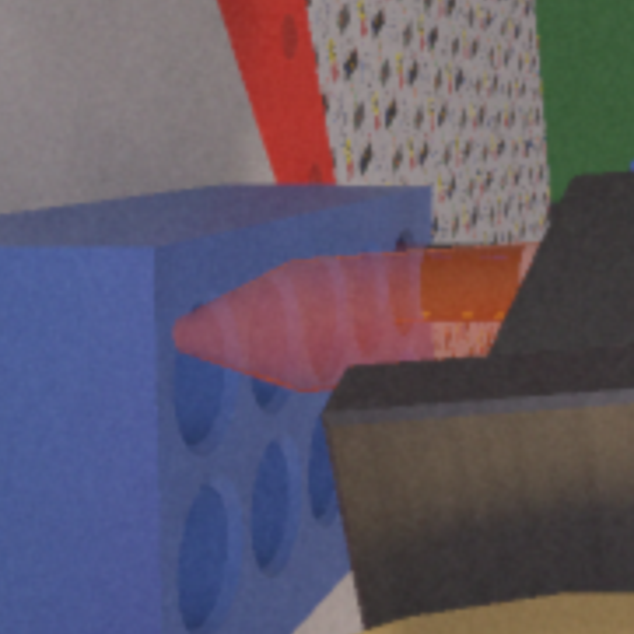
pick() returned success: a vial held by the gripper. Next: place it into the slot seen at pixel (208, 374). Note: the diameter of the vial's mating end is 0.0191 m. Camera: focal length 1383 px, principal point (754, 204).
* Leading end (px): (180, 334)
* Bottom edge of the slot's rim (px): (204, 445)
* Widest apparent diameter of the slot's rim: 141 px
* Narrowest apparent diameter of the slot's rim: 56 px
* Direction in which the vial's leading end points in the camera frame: [-1.00, 0.08, 0.00]
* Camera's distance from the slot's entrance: 23.4 cm
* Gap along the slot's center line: 3.1 mm
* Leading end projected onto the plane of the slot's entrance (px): (158, 334)
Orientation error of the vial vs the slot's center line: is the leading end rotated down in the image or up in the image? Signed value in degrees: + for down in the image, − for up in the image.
5.0
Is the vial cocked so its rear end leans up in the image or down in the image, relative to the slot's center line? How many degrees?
Up, 5.0°
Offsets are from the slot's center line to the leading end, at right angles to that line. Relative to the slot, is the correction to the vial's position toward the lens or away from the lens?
Away from the lens
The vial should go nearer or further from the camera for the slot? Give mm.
Further, 18.6 mm.
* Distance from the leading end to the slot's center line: 19.5 mm
